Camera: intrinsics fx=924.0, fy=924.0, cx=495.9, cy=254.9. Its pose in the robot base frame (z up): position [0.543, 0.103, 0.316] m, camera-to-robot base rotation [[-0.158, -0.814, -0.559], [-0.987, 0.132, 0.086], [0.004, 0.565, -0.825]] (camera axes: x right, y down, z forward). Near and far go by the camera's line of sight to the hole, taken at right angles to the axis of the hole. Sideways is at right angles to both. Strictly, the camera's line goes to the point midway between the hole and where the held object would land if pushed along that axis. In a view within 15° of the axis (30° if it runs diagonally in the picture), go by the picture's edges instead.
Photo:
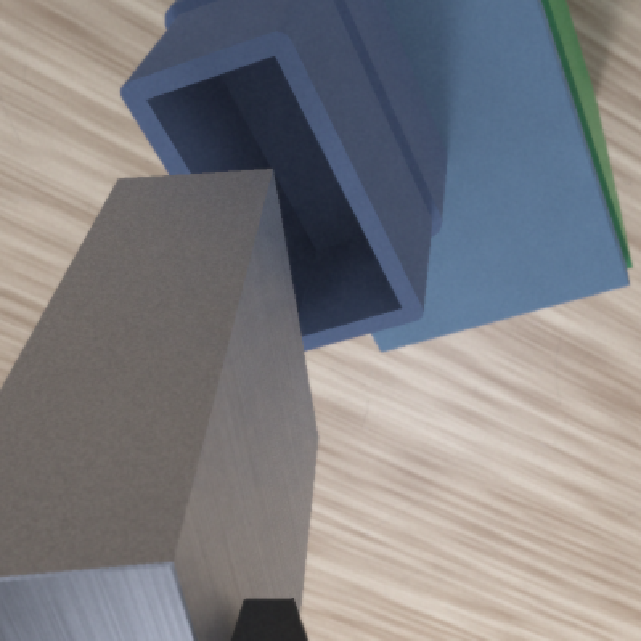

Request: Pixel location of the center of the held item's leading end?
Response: (228, 320)

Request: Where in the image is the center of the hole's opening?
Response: (283, 211)

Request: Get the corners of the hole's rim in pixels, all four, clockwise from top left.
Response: (146, 99), (274, 55), (402, 308), (291, 339)

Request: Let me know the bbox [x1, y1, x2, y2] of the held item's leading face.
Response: [118, 167, 319, 447]

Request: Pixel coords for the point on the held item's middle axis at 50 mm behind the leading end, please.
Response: (155, 597)

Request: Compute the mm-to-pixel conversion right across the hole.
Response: 6.1

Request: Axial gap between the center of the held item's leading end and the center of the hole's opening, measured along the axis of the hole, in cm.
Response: 2.33 cm

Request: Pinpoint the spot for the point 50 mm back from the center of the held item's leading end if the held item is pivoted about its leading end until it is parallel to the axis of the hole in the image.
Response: (118, 611)

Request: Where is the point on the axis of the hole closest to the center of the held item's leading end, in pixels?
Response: (254, 294)

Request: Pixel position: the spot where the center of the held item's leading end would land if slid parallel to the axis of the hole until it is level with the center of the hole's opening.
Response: (260, 235)

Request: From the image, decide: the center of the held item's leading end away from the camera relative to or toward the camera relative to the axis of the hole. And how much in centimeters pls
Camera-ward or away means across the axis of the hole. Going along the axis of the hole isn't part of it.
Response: Away, 0.63 cm

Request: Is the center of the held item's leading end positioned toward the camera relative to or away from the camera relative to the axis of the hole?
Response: Away

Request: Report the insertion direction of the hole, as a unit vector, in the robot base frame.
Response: [0.00, 0.00, -1.00]

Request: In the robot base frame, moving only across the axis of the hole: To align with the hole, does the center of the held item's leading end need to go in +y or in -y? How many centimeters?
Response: -y, 0.54 cm

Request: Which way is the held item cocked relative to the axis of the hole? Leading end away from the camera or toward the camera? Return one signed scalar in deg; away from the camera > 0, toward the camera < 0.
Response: 4.3

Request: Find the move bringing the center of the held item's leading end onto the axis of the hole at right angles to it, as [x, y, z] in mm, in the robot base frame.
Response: [4.1, -5.4, 0.0]

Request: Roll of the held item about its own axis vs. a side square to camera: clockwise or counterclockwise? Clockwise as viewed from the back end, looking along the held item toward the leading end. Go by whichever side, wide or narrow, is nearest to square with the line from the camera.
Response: Counterclockwise

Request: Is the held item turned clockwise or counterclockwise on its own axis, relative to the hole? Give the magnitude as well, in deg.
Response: Clockwise, 17.6°

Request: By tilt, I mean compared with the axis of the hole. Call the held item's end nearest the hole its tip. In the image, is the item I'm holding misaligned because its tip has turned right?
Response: No

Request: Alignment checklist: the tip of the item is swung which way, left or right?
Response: left
